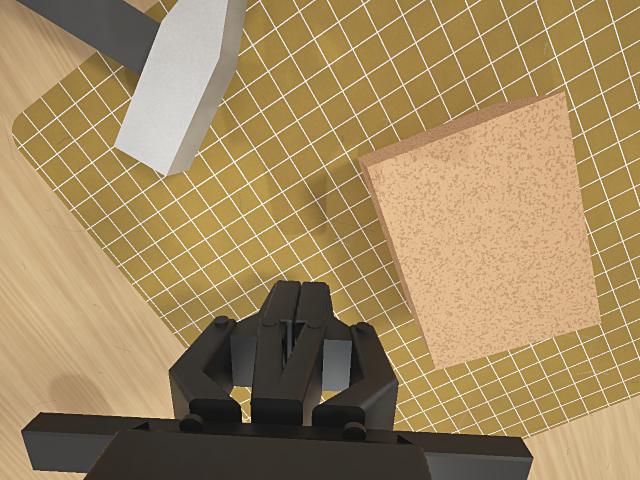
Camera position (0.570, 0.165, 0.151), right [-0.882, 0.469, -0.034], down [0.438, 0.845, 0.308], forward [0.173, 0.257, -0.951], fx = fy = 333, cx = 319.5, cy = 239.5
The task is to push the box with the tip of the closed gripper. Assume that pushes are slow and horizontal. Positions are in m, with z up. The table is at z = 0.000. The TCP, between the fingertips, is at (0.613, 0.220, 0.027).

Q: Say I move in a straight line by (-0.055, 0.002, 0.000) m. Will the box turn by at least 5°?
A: No

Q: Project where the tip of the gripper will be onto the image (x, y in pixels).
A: (425, 252)

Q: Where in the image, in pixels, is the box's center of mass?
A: (467, 232)

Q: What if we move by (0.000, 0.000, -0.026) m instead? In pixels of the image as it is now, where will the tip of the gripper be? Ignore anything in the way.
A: (305, 279)

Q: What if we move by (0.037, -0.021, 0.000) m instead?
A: (200, 300)
